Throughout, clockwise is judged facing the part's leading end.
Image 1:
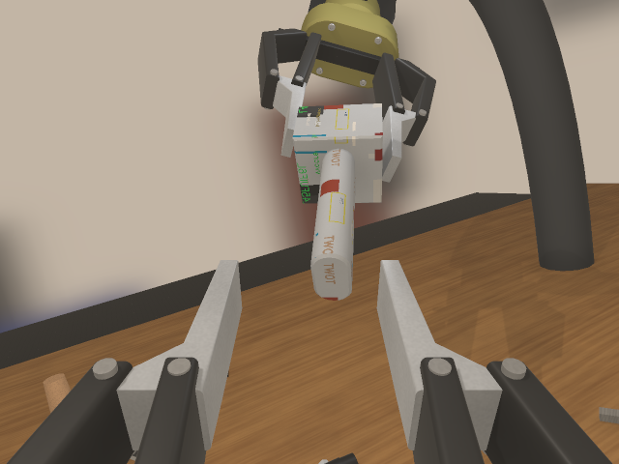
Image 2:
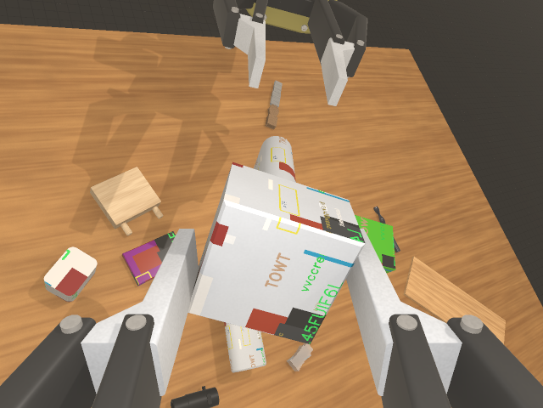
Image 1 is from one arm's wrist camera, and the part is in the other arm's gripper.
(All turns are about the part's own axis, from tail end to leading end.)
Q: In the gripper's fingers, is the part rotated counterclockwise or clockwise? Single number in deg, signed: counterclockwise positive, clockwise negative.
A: 19
